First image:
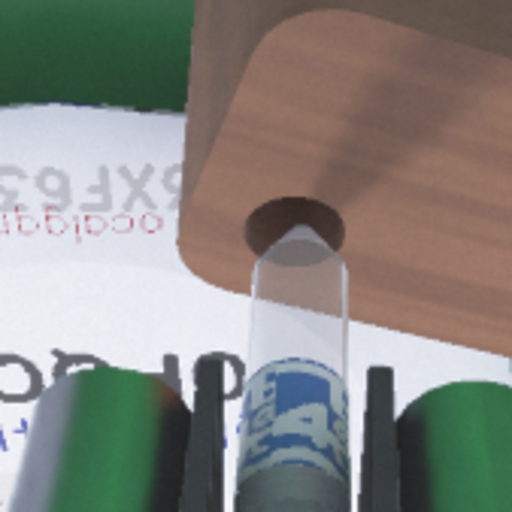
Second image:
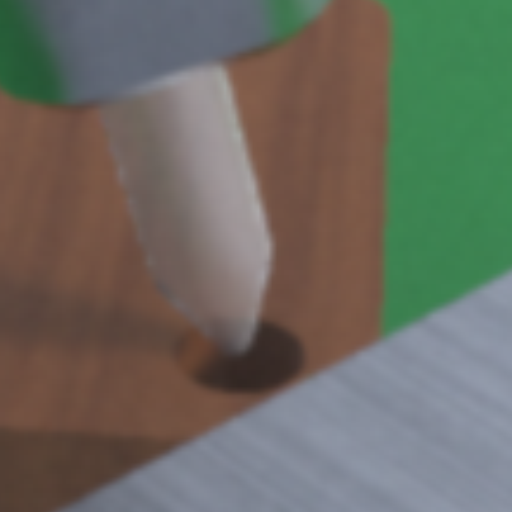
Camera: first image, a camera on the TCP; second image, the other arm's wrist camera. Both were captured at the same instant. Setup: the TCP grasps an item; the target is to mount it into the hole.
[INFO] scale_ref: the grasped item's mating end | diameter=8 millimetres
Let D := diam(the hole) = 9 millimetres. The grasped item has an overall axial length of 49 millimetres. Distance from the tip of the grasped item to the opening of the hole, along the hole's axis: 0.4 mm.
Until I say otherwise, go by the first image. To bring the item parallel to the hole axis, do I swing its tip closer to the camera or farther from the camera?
Closer
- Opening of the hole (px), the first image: (294, 232)
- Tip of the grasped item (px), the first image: (301, 234)
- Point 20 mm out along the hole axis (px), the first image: (292, 414)
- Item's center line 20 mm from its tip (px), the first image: (297, 370)
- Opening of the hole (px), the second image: (239, 354)
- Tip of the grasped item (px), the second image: (235, 344)
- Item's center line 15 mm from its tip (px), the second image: (183, 167)
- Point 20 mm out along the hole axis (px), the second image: (249, 91)
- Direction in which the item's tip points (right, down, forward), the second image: [0.20, 0.71, 0.68]
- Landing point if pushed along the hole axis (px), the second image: (234, 349)
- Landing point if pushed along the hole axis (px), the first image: (302, 231)
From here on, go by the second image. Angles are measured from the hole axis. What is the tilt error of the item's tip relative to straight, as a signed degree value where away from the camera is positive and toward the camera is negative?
+5°
